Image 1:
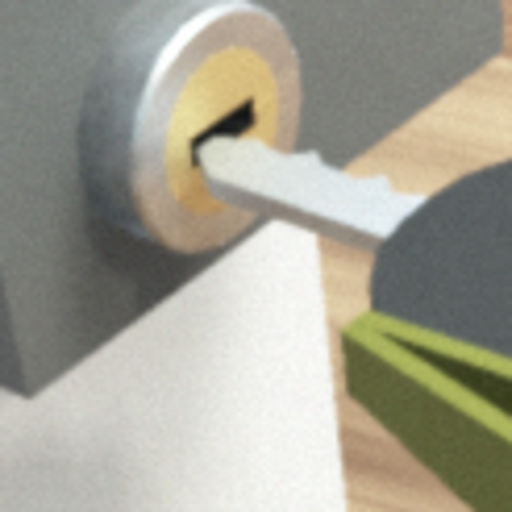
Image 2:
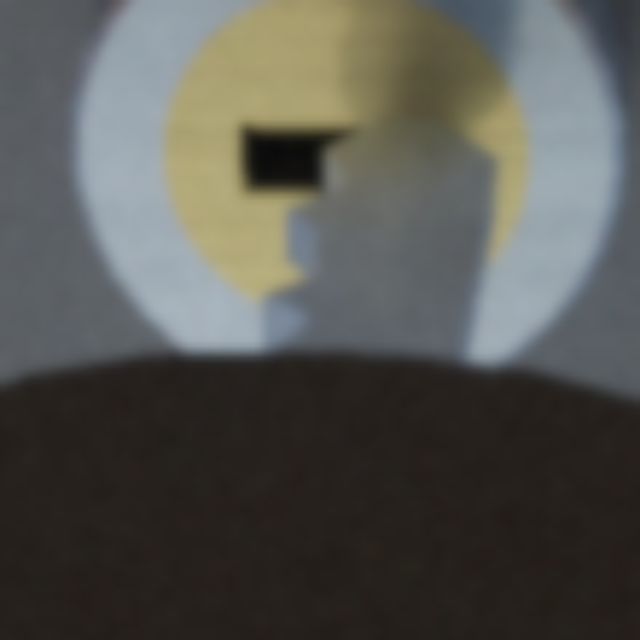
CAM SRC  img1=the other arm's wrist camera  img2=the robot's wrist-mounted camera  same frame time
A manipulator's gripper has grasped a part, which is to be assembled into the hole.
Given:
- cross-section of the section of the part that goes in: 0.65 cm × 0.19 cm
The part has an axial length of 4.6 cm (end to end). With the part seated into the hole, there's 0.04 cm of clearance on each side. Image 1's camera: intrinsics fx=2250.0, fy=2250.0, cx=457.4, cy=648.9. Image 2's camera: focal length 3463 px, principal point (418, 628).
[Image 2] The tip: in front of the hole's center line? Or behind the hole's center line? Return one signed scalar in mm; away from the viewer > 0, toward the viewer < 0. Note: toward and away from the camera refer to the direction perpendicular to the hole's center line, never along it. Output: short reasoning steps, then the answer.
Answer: Image 2: tip at (409, 143), hole at (345, 160)
Image 1: tip at (206, 155), hole at (222, 132)
Let g be the gap along the axis, d the offset away from image 2's camera, and s the offset to the right in image 2
s ≈ 2.1 mm
In image 2 it looks -0.9 mm out along the axis: 0.4 g + 0.92 d - 0.02 s = -0.9
In image 1 it looks -0.6 mm out along the axis: 0.79 g - 0.32 d - 0.52 s = -0.6
Solving: g = 0.2 mm, d = -1.0 mm
Answer: -1.0

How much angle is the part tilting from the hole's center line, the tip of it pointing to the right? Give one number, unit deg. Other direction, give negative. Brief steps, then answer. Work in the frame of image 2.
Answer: Tip at (409, 143)
30 mm back along its center line: (295, 588)
If it were straight, that would be at (353, 591)
The difference has a component of 57.8 px to the left
At about 38.19 px/mm, that's 57.8 / 38.19 = 1.5 mm
Its back end leans asin(1.5 / 30) = 3° that way, so its tip points to the right
Answer: 3

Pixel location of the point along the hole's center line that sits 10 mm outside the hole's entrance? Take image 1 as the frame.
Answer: (327, 172)

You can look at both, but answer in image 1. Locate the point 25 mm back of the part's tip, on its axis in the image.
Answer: (491, 252)

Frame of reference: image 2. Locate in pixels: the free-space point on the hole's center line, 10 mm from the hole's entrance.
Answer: (324, 286)

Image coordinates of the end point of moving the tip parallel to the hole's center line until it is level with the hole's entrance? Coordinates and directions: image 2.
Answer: (410, 141)

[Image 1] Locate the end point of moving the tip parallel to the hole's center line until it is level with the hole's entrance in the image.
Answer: (204, 154)

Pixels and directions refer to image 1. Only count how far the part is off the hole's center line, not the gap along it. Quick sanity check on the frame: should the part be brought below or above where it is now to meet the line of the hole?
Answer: Above

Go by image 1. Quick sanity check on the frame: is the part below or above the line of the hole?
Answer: Below
